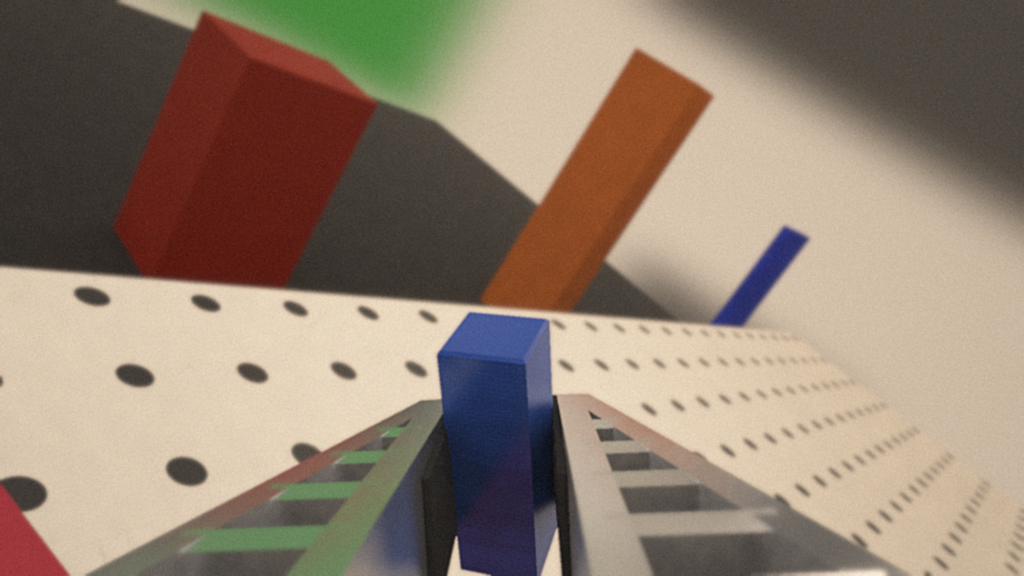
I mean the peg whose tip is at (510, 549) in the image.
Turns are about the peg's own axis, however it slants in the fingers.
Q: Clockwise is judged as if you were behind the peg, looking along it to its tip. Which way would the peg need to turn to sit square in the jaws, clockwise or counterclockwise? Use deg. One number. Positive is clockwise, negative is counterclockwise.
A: -17
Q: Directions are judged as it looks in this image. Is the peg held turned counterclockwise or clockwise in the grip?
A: clockwise
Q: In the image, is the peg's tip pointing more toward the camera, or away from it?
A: away
